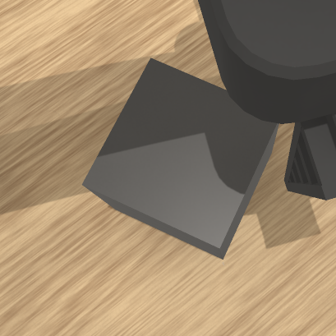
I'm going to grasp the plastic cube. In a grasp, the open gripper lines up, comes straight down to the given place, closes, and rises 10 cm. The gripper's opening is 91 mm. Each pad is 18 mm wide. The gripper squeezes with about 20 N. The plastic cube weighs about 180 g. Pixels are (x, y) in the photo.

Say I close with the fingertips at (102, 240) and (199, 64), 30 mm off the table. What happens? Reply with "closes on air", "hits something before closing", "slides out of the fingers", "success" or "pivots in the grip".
success
